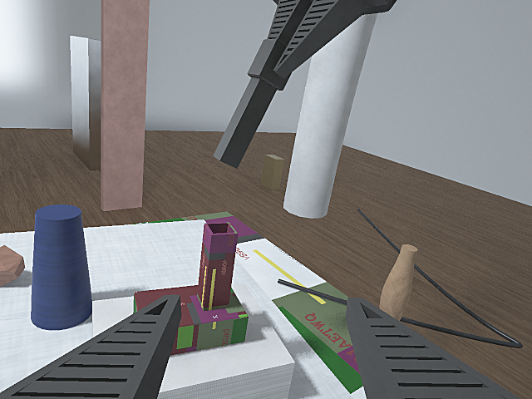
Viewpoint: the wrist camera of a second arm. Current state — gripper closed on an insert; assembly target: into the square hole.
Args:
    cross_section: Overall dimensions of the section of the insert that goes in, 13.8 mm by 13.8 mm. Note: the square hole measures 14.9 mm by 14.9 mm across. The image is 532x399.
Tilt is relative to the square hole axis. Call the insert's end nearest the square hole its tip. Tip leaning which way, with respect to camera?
Toward the camera.
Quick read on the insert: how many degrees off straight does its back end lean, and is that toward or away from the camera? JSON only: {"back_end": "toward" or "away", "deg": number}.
{"back_end": "away", "deg": 9.5}
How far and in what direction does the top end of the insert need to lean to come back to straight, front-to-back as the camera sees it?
9.5° toward the camera
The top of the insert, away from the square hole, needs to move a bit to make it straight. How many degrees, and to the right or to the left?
19.8° to the left
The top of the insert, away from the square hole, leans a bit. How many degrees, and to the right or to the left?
19.8° to the right
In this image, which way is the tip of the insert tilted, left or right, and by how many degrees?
Left, 19.8 degrees
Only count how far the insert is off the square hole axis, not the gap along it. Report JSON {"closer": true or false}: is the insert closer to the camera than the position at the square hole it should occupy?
{"closer": false}
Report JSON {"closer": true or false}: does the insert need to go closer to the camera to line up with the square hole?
{"closer": true}
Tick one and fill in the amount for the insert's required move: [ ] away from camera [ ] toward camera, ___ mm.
Toward camera, 16.7 mm
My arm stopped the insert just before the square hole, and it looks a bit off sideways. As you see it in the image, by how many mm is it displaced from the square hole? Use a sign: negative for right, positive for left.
+2.1 mm
